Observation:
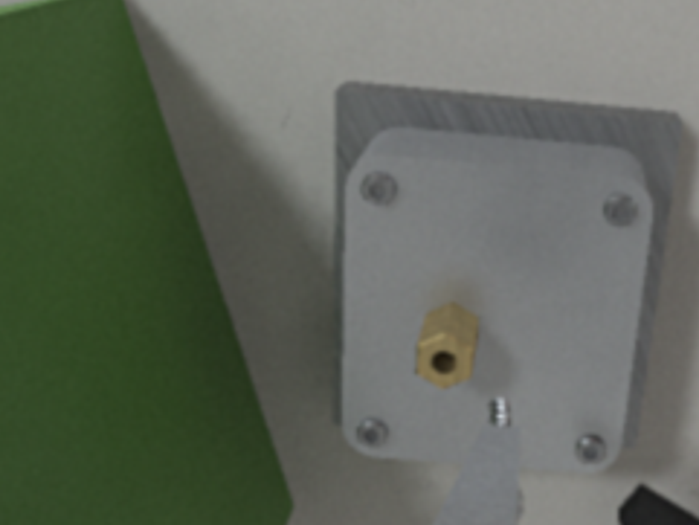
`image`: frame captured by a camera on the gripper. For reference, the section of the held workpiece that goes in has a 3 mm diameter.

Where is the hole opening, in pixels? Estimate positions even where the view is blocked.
[443, 362]
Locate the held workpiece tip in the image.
[498, 405]
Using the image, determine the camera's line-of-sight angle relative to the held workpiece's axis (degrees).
32
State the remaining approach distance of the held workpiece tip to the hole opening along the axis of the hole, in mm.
12 mm
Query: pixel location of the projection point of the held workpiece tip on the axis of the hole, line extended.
[434, 402]
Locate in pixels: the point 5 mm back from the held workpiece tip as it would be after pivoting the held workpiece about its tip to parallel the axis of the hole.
[496, 424]
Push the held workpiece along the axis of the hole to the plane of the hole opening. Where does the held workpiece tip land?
[503, 365]
